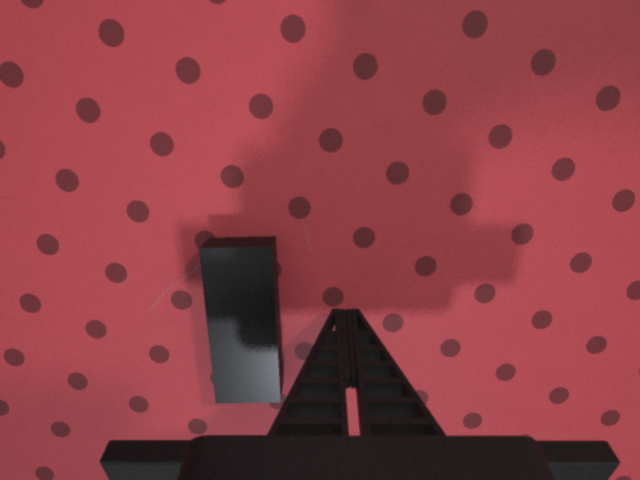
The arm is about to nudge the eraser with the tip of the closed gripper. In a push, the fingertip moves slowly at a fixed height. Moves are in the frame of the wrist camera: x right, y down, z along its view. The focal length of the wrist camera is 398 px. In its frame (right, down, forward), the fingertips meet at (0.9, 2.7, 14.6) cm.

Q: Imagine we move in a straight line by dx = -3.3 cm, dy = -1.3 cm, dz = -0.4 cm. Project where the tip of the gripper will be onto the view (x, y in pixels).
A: (253, 279)

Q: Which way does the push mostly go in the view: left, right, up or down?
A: left

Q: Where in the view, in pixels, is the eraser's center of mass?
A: (245, 321)

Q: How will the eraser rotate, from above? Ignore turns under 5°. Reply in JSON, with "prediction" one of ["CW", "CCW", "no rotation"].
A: {"prediction": "CCW"}

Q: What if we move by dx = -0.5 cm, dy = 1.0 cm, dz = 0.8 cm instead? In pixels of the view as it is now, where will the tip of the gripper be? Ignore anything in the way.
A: (330, 335)

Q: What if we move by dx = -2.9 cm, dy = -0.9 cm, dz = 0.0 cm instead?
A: (264, 290)

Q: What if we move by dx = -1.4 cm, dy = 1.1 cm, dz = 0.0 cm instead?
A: (306, 345)

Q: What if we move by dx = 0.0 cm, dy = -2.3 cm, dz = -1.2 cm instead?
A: (347, 253)
